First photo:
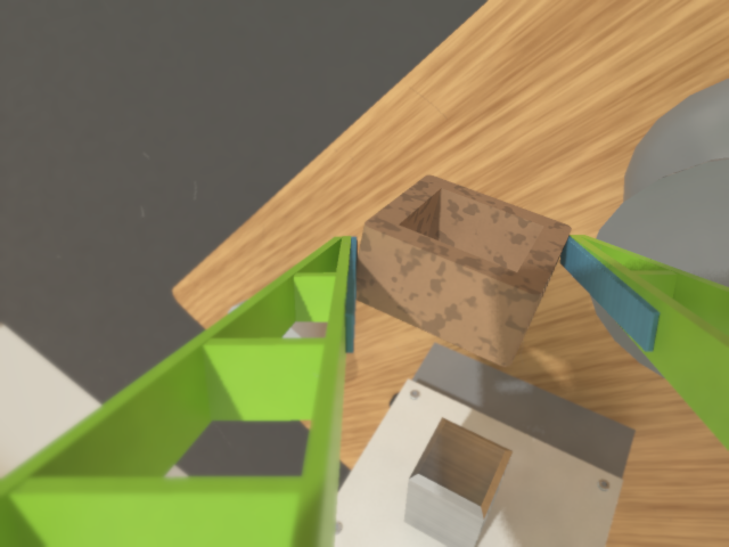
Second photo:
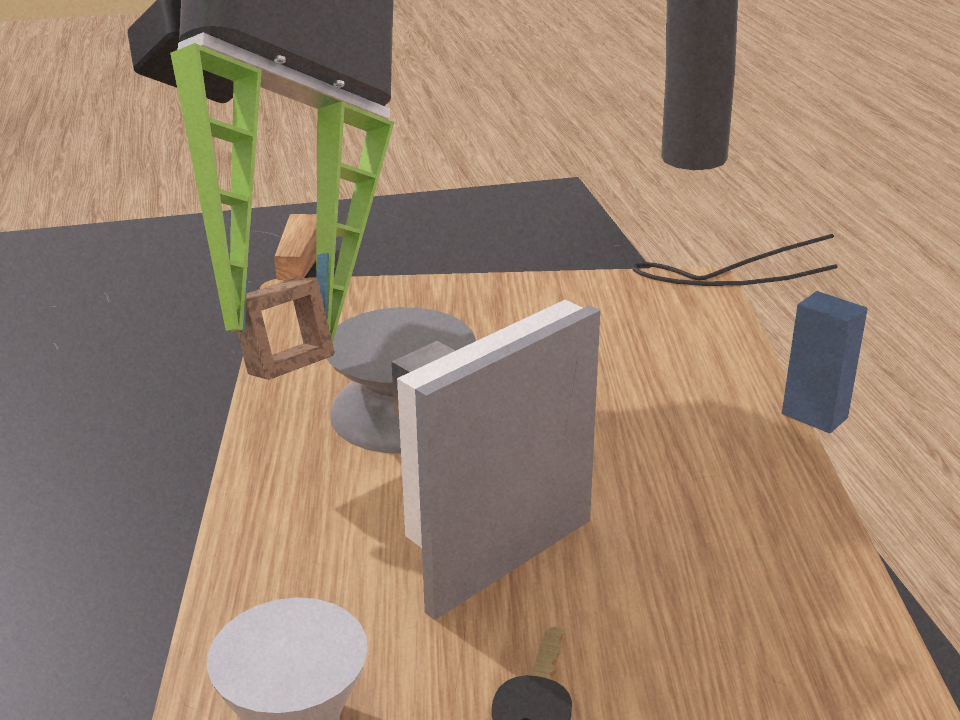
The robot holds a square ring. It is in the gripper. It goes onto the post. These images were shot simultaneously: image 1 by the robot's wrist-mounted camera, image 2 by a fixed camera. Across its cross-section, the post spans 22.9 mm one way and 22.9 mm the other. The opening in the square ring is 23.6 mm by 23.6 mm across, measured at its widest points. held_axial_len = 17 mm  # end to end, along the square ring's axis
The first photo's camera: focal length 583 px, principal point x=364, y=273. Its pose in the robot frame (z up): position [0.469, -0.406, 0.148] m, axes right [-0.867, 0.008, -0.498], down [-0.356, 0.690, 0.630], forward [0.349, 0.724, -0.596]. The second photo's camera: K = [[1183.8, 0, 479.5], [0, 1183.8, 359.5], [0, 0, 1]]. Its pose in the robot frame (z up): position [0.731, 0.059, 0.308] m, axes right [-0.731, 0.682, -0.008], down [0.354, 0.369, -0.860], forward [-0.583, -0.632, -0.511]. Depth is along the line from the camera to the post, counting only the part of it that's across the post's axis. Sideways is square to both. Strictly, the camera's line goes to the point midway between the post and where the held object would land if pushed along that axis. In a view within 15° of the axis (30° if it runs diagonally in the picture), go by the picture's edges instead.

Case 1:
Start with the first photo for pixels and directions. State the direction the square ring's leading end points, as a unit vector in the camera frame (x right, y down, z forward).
[-0.18, 0.83, 0.53]
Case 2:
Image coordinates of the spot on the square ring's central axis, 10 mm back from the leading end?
x=465, y=253
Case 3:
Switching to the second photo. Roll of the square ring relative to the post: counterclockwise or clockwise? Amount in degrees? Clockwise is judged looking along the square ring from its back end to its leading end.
1.6° counterclockwise
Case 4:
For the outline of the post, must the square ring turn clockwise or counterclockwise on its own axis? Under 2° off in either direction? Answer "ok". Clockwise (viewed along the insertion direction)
ok
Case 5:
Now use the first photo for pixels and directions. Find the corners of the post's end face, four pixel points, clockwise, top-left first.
x=445, y=421, x=505, y=450, x=480, y=506, x=418, y=473
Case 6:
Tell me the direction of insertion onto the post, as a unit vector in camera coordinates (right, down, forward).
[0.01, 0.69, 0.72]
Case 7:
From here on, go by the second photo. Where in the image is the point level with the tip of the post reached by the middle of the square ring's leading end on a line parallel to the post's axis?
x=390, y=388
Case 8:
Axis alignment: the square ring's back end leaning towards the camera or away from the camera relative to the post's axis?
away
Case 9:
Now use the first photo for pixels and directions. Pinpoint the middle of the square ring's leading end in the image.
x=453, y=292
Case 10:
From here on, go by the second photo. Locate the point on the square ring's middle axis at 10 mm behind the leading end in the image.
x=281, y=327
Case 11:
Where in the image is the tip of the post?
x=412, y=374
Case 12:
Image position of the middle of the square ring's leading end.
x=292, y=329
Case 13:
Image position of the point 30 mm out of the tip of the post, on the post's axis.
x=364, y=346
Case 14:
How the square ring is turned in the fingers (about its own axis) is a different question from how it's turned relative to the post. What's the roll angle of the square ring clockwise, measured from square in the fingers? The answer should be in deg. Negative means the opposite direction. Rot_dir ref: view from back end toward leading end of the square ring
27.0
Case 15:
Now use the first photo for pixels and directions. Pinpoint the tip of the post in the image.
x=462, y=461
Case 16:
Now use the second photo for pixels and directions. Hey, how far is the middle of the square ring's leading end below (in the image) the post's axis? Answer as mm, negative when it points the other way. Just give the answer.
9.1
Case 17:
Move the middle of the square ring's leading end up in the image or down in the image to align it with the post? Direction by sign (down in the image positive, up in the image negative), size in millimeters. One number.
-9.1
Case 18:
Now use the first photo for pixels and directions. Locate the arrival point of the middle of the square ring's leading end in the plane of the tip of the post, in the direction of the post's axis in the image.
x=430, y=439
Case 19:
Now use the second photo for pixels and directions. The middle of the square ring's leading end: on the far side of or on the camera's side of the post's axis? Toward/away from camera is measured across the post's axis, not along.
camera's side
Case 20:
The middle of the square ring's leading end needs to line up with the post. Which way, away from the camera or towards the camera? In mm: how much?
6.4 mm away
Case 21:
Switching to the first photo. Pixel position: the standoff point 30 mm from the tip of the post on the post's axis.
x=476, y=407
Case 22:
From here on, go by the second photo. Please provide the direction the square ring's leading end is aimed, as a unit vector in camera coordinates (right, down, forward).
[0.61, 0.11, -0.78]
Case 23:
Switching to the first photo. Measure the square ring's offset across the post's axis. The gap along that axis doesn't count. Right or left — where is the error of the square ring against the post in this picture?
Left
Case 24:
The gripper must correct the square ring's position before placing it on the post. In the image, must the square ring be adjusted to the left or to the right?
To the right
